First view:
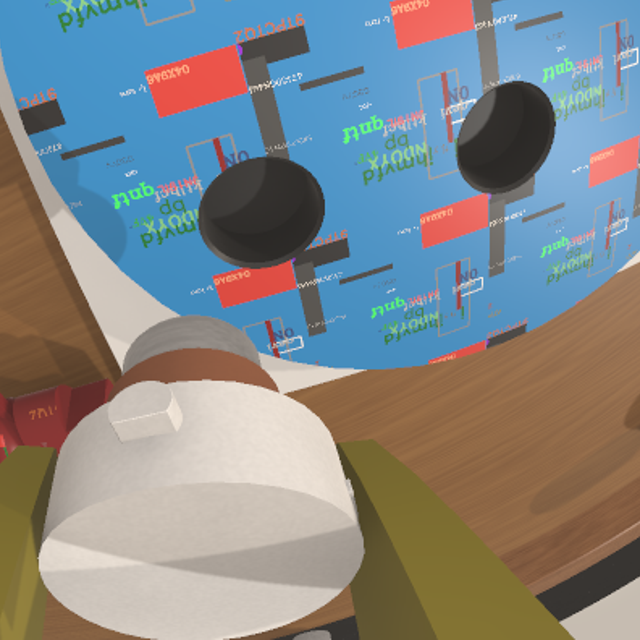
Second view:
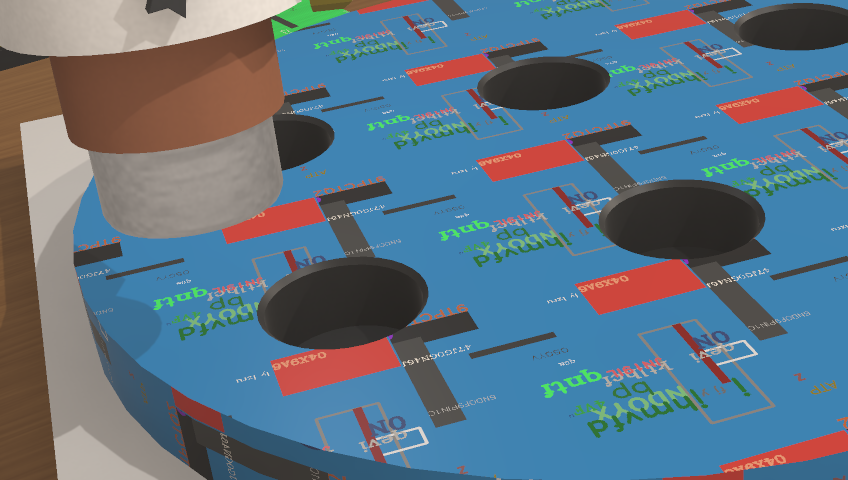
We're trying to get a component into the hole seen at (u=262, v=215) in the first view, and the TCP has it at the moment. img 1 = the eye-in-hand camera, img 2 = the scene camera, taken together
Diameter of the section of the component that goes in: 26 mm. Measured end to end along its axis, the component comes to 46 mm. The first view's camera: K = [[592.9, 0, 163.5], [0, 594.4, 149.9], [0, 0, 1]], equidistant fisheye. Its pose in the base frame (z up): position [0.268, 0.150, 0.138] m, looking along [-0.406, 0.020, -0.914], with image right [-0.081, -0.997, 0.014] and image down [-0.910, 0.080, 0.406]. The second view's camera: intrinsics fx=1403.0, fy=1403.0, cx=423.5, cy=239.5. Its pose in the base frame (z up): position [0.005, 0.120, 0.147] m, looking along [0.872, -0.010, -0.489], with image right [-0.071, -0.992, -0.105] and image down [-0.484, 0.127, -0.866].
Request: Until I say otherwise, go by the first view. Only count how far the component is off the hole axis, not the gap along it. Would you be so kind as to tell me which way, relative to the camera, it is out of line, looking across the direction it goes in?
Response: Away from the camera

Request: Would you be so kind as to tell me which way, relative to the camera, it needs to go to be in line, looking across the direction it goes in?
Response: Toward the camera

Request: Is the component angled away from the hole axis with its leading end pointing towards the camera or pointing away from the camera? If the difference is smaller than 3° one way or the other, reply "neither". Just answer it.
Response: away

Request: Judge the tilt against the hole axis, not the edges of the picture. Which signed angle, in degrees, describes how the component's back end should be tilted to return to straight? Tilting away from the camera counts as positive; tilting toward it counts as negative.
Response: +6°
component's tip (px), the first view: [191, 368]
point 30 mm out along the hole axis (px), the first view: [288, 301]
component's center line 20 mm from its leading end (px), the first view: [195, 443]
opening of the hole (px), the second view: [342, 300]
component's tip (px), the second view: [195, 202]
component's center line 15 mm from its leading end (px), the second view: [175, 104]
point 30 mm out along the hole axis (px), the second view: [316, 135]
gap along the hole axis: 28.8 mm
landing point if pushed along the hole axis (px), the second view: [229, 367]
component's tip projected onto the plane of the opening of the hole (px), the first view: [185, 279]
